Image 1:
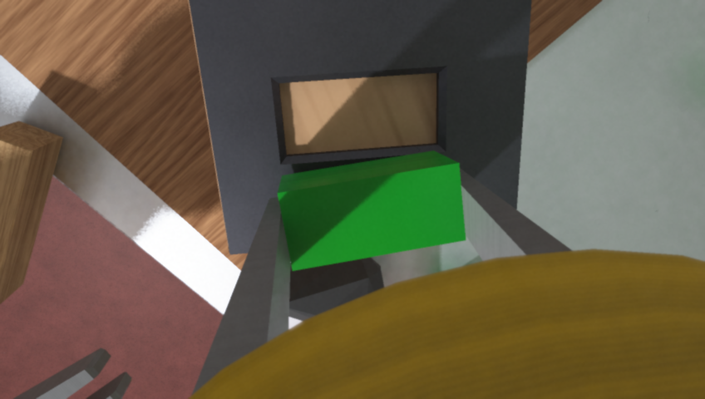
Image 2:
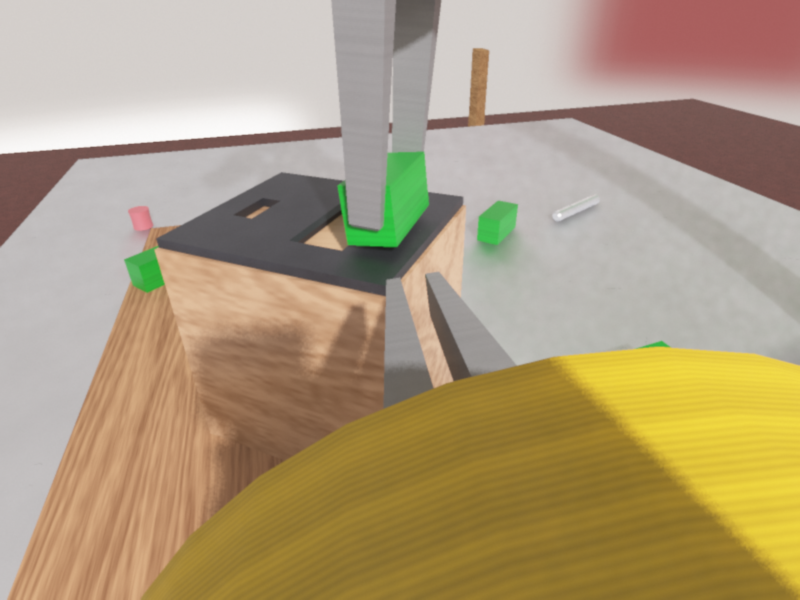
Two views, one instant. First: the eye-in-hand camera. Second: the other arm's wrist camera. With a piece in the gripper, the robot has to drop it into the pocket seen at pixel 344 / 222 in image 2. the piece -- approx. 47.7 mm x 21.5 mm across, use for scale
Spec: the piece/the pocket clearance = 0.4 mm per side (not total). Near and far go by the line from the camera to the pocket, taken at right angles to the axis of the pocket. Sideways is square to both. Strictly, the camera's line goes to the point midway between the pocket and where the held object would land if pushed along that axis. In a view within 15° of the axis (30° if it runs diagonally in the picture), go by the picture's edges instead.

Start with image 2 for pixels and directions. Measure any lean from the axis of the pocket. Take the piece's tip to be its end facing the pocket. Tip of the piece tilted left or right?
Right

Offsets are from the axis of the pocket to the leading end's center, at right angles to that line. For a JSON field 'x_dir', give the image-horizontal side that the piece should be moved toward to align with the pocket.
left

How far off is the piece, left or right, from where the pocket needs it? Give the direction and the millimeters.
21.1 mm right

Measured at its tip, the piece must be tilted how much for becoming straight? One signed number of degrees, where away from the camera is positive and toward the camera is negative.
+3°

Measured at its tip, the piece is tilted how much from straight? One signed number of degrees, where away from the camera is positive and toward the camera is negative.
-3°

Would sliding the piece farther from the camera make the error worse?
No

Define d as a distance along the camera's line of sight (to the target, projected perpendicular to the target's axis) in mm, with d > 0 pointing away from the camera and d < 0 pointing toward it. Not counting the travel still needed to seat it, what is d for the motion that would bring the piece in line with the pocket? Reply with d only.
12.3

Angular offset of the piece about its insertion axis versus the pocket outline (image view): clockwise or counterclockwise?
counterclockwise

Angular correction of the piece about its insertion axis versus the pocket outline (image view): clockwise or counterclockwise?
clockwise
